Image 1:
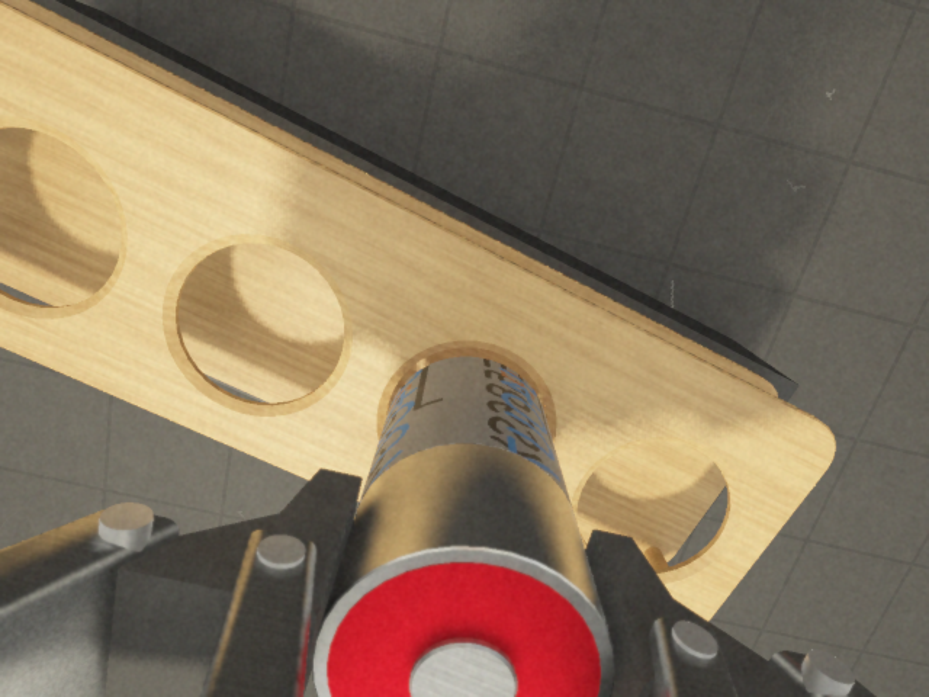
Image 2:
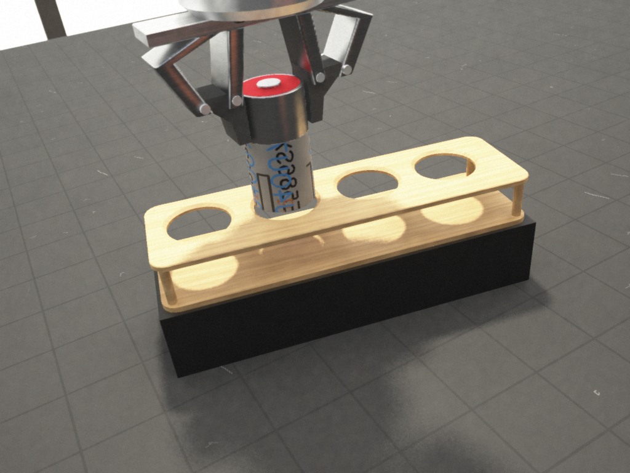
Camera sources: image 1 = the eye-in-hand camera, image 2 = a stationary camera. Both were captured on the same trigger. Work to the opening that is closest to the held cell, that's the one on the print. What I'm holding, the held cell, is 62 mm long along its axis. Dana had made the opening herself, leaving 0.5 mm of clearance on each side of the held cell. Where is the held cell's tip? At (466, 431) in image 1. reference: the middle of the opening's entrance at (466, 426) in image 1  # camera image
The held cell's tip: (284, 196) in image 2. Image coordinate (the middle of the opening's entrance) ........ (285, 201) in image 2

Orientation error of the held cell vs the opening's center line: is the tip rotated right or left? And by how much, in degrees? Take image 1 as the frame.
0°

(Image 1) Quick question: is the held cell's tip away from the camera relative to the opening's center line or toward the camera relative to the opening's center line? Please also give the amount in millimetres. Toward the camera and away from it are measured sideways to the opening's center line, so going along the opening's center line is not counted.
0.0 mm
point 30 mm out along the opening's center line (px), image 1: (465, 506)
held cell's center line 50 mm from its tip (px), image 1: (464, 605)
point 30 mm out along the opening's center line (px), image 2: (277, 149)
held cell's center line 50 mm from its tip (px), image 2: (272, 106)
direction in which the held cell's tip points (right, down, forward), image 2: [0.09, 0.83, 0.55]
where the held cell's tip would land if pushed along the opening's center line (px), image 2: (285, 201)
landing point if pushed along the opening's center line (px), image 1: (466, 426)

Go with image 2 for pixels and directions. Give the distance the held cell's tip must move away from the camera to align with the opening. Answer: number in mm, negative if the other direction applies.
0.0
